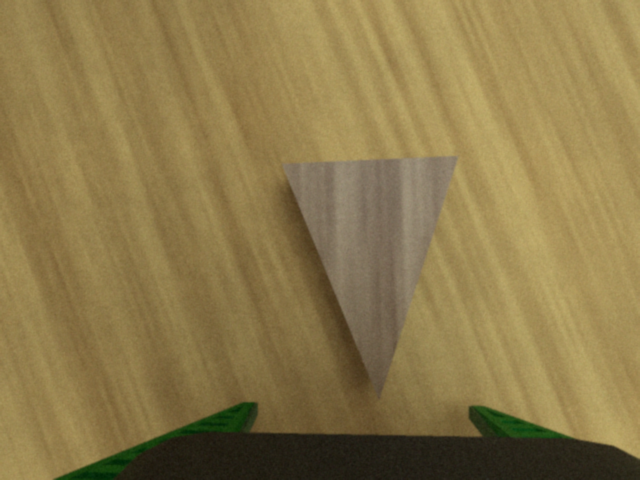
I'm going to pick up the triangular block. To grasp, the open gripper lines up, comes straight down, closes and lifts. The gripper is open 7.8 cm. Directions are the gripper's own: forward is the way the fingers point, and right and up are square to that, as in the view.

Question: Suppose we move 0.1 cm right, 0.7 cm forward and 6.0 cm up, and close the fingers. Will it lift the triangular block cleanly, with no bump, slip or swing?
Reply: Yes

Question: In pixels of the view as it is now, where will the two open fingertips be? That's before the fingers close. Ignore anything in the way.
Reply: [265, 248] and [464, 248]

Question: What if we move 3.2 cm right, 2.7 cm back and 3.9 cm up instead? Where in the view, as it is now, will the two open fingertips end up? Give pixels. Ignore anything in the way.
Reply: [346, 318] and [607, 320]

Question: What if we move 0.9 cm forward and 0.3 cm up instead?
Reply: [262, 392] and [460, 395]
